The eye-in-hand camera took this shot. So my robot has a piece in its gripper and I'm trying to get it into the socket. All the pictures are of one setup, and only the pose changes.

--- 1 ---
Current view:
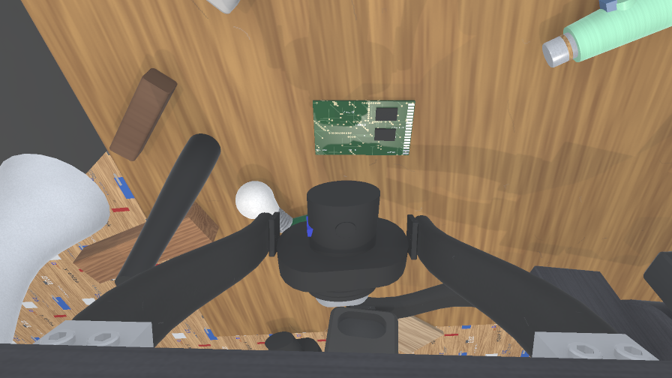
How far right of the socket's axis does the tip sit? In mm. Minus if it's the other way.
-10.9
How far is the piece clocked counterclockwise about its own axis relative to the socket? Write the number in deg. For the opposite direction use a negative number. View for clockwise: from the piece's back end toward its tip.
12.8
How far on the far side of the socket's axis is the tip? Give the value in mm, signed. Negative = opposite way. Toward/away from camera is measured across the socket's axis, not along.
-2.1
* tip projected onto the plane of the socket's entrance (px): (341,326)
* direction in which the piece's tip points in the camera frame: [0.00, 0.80, 0.60]

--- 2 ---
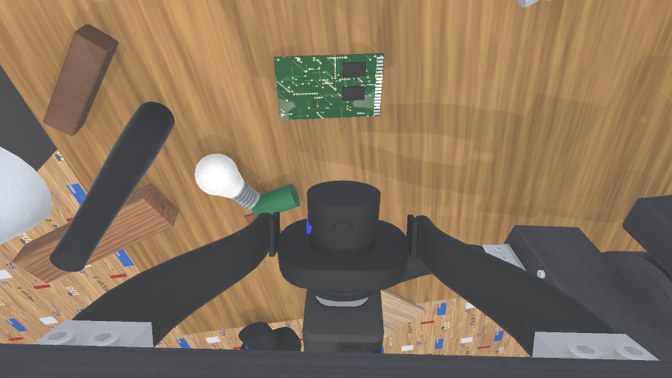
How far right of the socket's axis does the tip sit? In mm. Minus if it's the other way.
0.0
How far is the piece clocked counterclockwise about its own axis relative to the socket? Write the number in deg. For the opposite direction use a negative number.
0.0
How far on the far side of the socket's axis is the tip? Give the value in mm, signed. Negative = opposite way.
0.0
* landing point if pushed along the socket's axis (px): (341,294)
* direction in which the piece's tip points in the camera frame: [0.00, 0.80, 0.60]

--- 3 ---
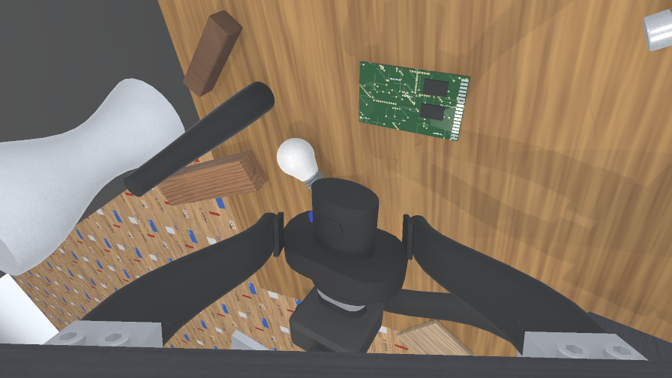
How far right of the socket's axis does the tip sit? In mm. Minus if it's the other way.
0.0
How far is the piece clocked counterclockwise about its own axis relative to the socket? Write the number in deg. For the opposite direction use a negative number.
0.0
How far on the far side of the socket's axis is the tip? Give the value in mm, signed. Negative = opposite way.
0.0
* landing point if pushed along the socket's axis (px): (342,300)
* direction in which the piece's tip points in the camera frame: [0.00, 0.80, 0.60]

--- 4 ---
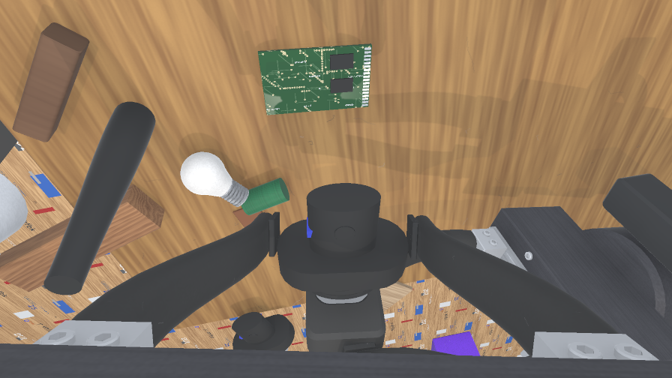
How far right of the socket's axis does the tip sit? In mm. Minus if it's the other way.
0.0
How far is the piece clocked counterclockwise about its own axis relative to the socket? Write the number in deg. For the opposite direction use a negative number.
0.0
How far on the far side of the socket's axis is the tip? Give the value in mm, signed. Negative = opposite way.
0.0
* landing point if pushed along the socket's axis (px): (341,290)
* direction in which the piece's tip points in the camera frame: [0.00, 0.76, 0.65]

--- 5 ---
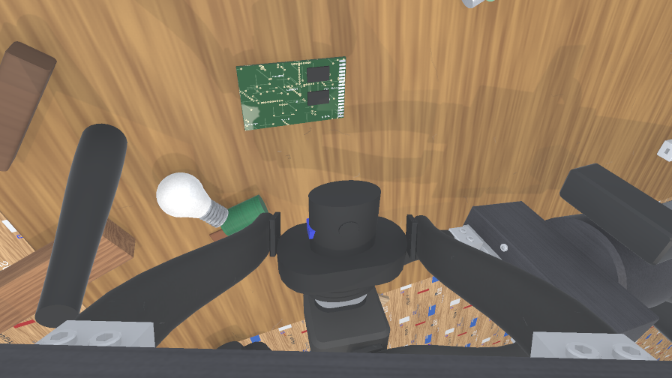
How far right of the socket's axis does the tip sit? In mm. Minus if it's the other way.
-0.1
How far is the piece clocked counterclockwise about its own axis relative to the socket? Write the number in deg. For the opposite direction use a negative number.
0.0
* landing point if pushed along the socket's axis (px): (340,297)
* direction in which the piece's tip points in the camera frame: [-0.02, 0.80, 0.60]
